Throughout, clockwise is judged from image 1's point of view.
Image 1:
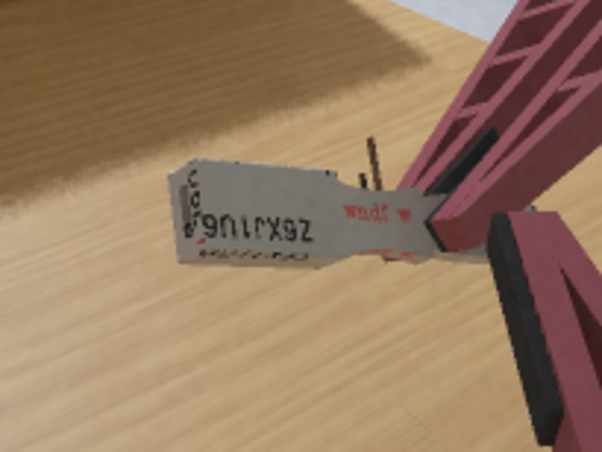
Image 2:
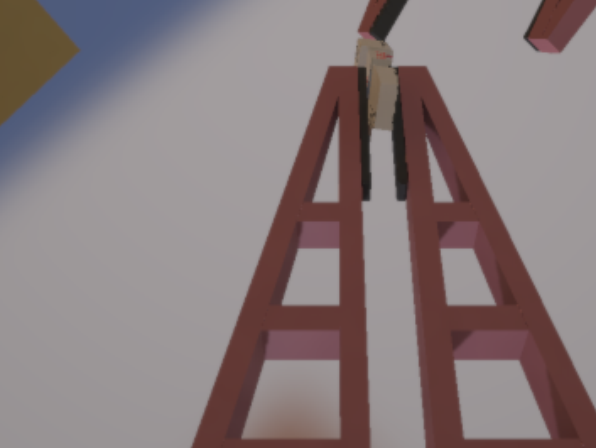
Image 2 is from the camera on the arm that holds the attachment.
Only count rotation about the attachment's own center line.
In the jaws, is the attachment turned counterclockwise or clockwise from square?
counterclockwise
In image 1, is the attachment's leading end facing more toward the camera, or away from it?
toward
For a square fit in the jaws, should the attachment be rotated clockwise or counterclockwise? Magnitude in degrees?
8° clockwise
